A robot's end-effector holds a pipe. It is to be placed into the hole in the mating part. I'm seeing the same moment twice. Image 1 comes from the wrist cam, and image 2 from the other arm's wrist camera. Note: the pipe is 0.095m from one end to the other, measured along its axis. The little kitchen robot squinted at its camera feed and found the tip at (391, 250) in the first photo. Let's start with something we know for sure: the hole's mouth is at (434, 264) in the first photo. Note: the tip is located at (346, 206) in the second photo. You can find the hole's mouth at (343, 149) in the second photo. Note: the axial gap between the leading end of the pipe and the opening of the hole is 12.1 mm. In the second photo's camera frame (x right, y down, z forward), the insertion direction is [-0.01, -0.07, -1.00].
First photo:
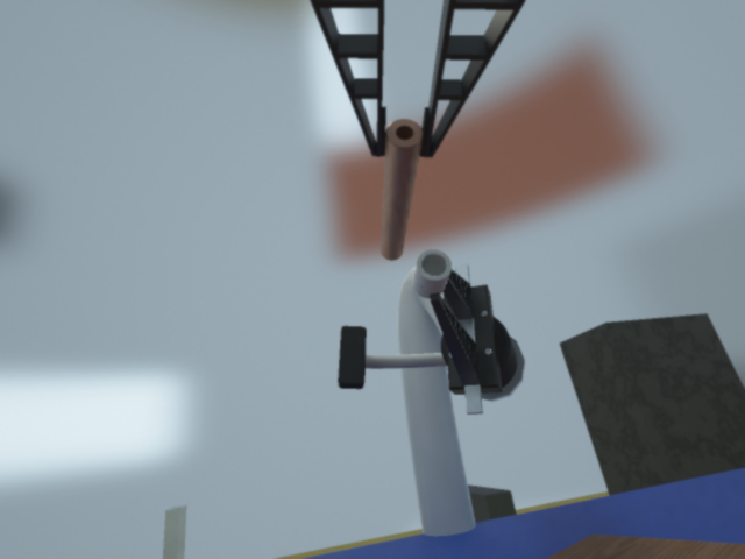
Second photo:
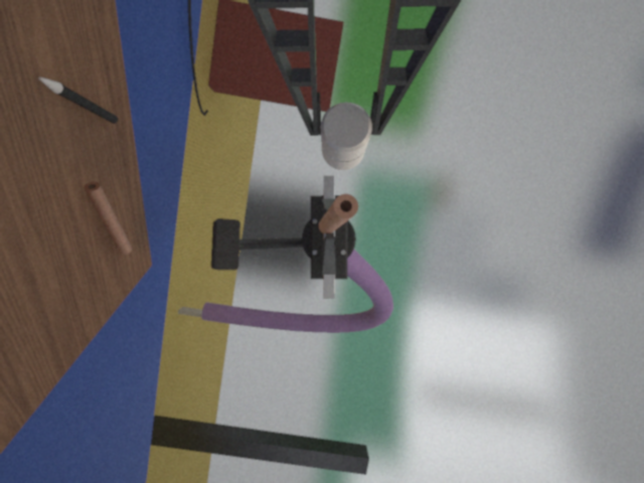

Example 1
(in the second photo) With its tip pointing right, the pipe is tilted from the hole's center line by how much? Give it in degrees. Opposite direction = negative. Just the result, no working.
5.9

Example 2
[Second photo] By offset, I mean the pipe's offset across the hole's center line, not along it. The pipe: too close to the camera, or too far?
Too close
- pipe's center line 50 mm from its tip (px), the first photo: (396, 203)
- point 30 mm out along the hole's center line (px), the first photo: (442, 236)
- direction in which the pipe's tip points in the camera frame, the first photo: [0.00, 0.36, 0.93]
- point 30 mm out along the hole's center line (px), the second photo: (340, 166)
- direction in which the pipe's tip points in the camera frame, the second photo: [0.09, -0.06, -0.99]
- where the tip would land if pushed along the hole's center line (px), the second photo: (347, 201)
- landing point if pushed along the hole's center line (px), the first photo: (390, 260)
